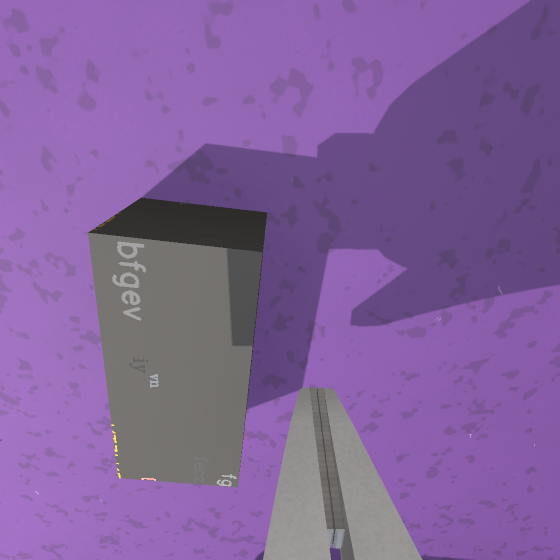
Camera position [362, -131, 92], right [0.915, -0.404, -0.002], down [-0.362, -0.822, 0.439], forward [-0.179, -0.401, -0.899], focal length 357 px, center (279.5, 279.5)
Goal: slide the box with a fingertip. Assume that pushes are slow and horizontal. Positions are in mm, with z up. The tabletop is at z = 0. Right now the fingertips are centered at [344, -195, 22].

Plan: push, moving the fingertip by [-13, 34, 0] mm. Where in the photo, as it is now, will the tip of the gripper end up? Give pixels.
[209, 307]

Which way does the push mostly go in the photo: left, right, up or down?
left

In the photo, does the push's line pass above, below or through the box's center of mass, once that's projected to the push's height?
Above it

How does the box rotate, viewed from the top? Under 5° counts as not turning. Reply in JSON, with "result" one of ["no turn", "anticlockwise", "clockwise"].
{"result": "anticlockwise"}

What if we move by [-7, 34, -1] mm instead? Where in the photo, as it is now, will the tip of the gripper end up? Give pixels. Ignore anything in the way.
[230, 296]

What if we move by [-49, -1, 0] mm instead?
[154, 449]
